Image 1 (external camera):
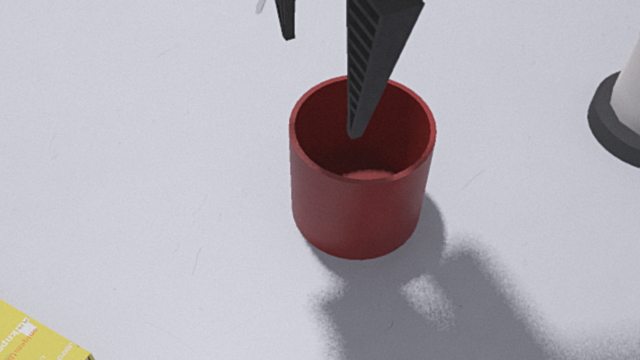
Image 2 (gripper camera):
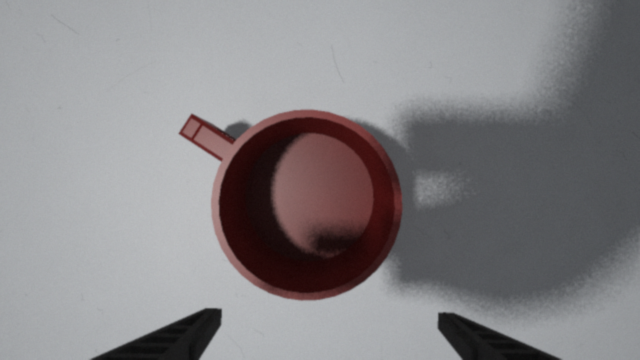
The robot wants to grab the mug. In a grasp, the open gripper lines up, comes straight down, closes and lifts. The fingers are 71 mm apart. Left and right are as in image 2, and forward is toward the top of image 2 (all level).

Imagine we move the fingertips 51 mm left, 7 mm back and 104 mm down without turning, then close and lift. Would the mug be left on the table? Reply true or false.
true

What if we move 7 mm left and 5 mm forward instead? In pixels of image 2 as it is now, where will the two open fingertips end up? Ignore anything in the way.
[200, 300] and [416, 304]

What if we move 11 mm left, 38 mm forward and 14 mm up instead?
[174, 201] and [413, 206]

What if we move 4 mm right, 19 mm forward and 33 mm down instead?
[249, 243] and [425, 247]
